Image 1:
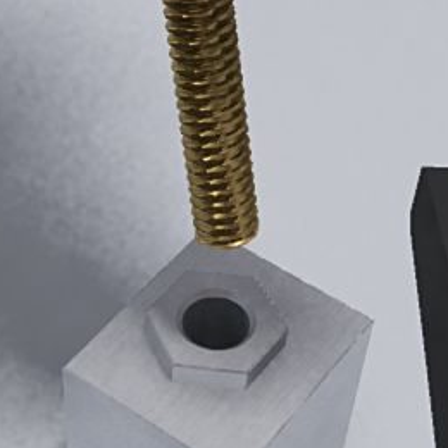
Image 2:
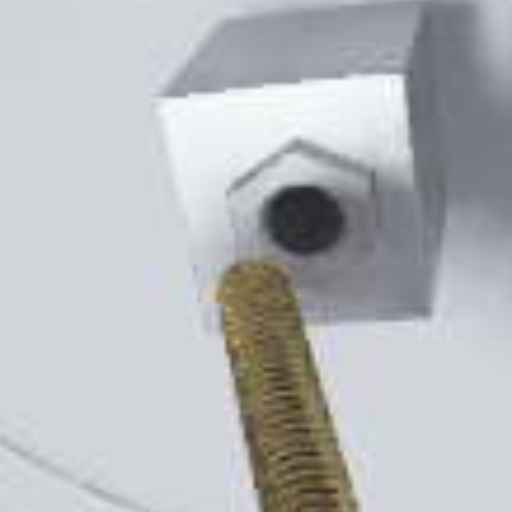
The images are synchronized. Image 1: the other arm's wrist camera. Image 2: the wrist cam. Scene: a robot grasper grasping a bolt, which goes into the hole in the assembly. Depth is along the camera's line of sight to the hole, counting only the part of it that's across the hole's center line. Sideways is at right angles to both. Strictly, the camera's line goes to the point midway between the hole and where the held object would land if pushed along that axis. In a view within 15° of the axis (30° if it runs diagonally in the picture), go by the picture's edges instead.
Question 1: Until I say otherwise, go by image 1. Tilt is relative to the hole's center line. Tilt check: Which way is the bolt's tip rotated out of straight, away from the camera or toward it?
The tip is rotated 15° toward the camera.

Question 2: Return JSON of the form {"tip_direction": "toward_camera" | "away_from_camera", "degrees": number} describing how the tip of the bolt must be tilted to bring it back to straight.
{"tip_direction": "away_from_camera", "degrees": 15}

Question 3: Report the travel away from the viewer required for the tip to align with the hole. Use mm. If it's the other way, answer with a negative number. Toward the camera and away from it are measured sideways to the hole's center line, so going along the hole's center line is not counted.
3.3

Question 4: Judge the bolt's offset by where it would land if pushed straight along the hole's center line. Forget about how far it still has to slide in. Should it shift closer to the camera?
No

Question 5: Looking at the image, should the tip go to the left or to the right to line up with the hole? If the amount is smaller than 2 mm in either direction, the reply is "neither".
neither

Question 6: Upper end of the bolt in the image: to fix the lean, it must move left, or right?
right
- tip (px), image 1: [227, 233]
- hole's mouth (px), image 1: [216, 319]
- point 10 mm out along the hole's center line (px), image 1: [219, 280]
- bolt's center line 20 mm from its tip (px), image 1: [212, 114]
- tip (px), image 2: [253, 288]
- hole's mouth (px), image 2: [303, 224]
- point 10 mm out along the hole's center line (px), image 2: [292, 253]
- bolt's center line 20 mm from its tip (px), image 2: [275, 376]
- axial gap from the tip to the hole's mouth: 24.9 mm
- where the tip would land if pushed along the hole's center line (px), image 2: [285, 210]
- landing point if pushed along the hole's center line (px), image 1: [218, 335]

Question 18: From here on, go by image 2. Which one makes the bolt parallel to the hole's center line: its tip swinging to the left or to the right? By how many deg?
right, 18 degrees

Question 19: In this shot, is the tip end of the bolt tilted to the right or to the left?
It's tilted to the left.
